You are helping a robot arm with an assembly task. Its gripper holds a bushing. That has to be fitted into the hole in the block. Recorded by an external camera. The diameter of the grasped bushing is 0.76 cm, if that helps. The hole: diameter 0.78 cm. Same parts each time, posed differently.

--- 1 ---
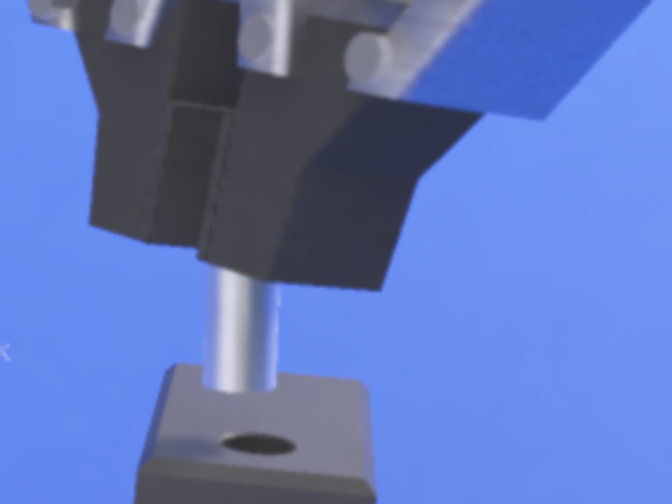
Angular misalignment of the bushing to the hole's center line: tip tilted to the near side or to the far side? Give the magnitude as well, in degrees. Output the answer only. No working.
2 degrees to the near side
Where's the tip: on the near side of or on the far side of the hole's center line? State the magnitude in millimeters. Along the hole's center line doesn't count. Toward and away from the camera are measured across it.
0.6 mm to the far side
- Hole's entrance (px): [257, 443]

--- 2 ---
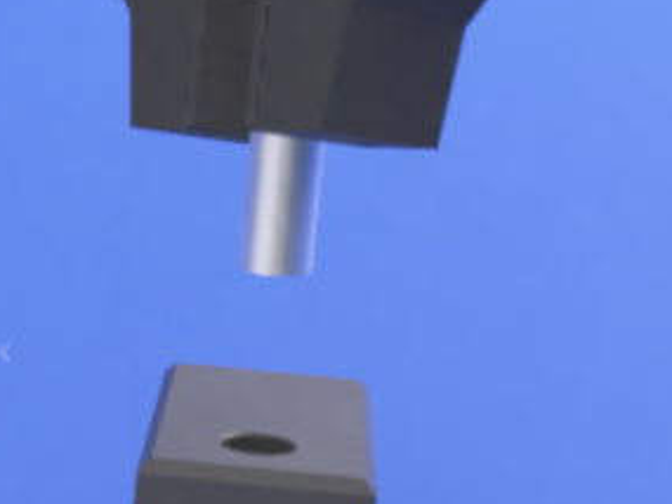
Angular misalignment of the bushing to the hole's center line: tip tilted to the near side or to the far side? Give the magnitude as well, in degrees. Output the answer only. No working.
0 degrees
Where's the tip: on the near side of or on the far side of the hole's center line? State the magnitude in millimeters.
0.1 mm to the far side
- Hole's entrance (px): [257, 443]

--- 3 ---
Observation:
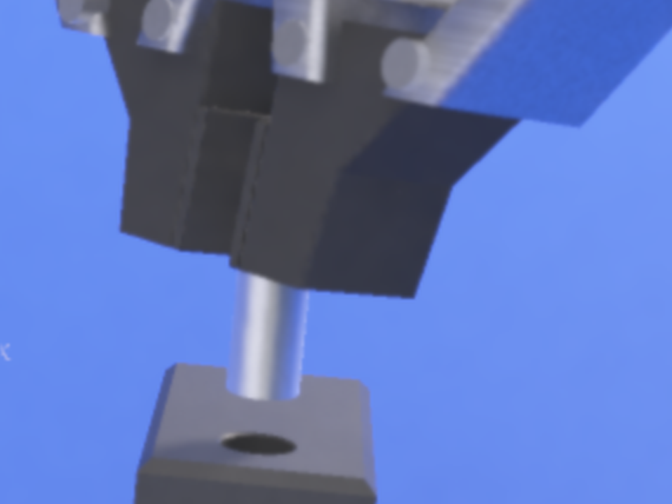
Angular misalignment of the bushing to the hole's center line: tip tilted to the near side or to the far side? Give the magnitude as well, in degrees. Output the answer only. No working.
0 degrees
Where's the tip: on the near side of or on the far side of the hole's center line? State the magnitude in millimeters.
0.0 mm
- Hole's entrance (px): [257, 443]

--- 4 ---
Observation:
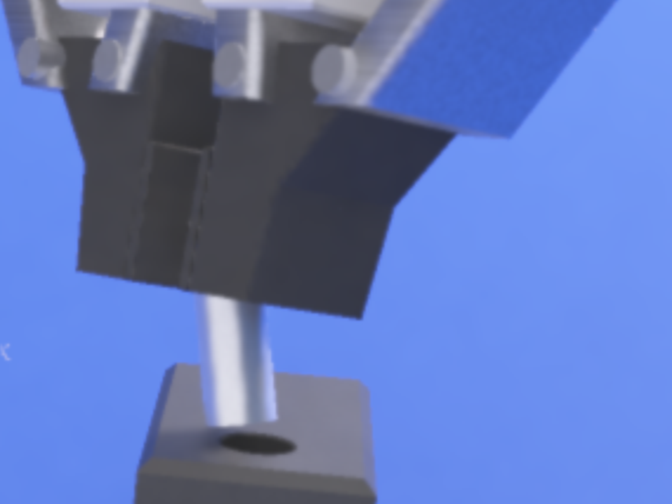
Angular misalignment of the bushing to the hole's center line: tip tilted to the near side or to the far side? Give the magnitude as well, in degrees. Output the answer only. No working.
11 degrees to the near side
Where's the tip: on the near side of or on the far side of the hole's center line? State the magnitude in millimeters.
1.9 mm to the far side
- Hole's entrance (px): [257, 443]

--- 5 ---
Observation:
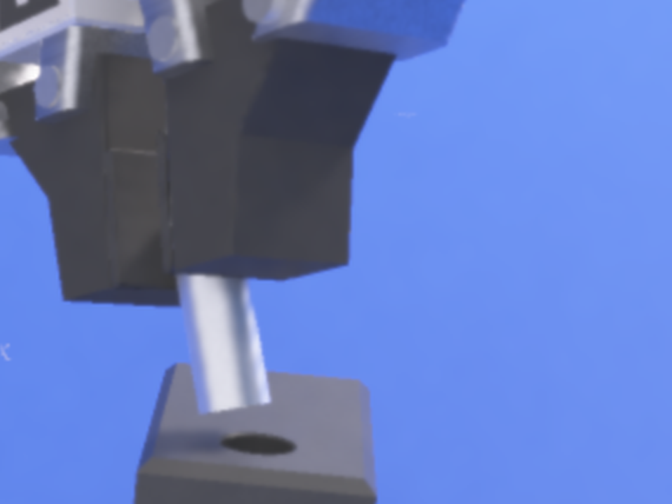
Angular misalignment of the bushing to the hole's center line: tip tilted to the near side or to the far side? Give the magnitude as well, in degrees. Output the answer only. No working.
16 degrees to the near side
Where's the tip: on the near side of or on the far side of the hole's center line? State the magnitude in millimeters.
1.6 mm to the far side
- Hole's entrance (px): [257, 443]

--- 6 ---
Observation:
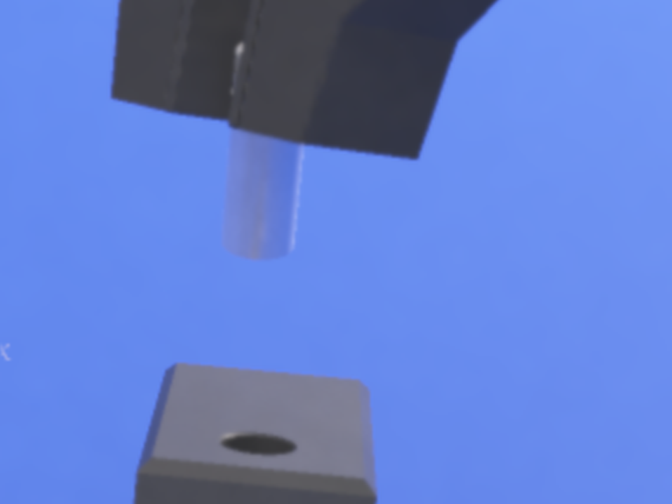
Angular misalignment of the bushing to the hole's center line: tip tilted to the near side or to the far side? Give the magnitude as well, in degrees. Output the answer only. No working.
16 degrees to the far side
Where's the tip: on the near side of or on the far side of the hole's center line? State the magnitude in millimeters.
2.9 mm to the far side
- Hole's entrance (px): [257, 443]

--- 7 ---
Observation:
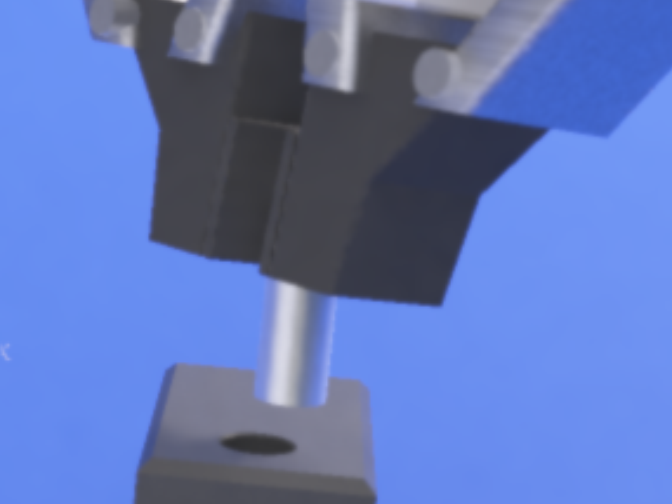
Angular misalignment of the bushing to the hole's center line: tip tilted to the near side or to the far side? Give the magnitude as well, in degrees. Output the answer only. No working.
1 degree to the near side
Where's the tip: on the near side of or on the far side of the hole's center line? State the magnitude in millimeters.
3.2 mm to the far side
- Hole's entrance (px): [257, 443]

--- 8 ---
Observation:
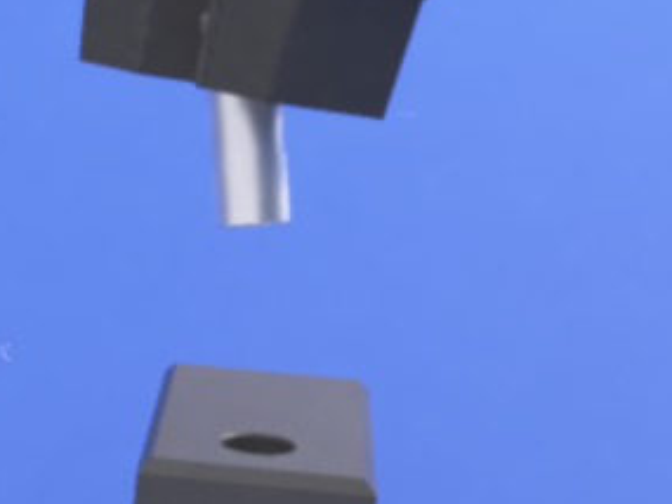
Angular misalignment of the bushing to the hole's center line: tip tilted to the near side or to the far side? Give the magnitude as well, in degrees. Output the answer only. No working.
12 degrees to the near side
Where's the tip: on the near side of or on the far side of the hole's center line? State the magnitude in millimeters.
2.9 mm to the near side
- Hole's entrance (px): [257, 443]
